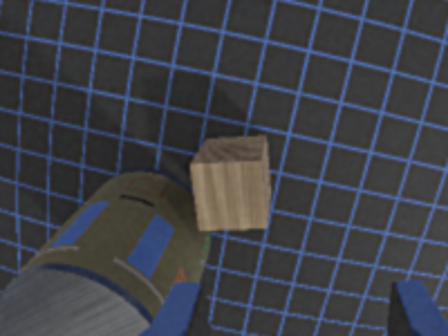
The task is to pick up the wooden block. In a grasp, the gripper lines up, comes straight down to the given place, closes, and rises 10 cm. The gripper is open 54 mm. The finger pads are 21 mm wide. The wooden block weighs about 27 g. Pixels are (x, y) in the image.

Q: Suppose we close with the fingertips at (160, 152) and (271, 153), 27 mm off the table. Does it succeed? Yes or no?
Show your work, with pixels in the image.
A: Way in: clear.
The fingers overlap it by 15 mm from their tips.
Width at the pads: 32 mm
Once gripped, the pads press on it head-on.
Weight: about 27 g
Center of mass: (234, 180), 13 mm horizontally from the middle of where it's gripped
The pads can hold that.
Answer: Yes
